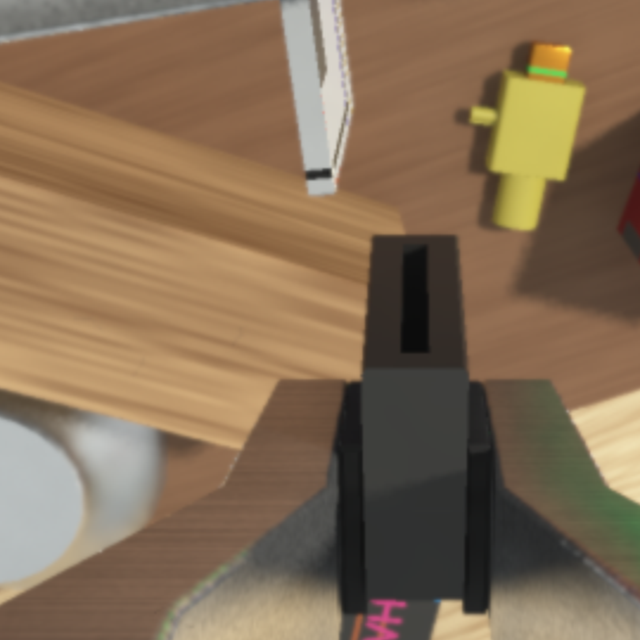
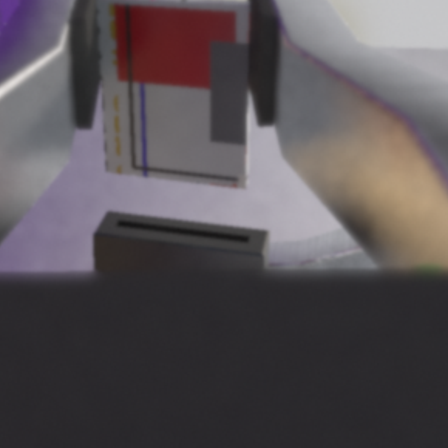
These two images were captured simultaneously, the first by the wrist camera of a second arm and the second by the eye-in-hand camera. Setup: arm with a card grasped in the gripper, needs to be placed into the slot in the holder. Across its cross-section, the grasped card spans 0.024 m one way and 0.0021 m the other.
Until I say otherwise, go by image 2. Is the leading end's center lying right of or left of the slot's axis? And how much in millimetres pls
left, 1 mm

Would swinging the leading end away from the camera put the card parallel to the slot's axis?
no

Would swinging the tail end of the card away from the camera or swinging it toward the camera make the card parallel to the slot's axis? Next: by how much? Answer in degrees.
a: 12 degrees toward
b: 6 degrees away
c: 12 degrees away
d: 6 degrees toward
b

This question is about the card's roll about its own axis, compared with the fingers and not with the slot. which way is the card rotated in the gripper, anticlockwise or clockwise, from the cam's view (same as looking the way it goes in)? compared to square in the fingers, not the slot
clockwise

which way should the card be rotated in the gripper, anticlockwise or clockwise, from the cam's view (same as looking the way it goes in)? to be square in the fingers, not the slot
anticlockwise

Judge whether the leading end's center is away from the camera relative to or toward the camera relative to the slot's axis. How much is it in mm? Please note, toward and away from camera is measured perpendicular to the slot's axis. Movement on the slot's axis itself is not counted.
toward, 7 mm

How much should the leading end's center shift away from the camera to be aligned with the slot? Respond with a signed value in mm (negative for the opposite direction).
+7

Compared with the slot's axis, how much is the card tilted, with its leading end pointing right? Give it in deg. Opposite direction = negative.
+1

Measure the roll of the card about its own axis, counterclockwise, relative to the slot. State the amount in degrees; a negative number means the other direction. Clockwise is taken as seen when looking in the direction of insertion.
-1

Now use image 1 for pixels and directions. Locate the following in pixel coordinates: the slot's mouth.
x=414, y=294

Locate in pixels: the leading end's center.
x=333, y=148

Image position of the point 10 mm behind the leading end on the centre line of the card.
x=317, y=30

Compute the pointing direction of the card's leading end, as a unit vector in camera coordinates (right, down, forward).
[0.10, 0.85, 0.51]

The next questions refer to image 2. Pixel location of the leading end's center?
x=175, y=178

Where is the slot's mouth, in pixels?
x=181, y=231

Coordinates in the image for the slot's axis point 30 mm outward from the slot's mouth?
x=183, y=74

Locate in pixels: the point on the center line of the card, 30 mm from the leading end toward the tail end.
x=172, y=10

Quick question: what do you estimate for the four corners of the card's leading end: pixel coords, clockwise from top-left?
x=109, y=166, x=248, y=183, x=246, y=190, x=105, y=173

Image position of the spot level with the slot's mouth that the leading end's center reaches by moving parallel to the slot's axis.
x=175, y=251

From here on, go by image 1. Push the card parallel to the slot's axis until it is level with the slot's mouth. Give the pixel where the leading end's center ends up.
x=338, y=295

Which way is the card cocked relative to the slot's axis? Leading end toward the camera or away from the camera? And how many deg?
0 degrees
